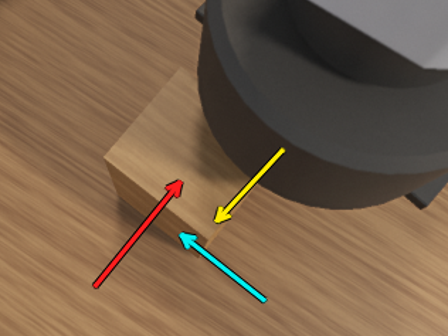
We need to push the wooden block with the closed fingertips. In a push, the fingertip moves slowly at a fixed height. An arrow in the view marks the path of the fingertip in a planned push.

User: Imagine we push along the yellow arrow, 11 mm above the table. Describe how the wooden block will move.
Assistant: It slides, and turns clockwise by about 35° (seen from above).
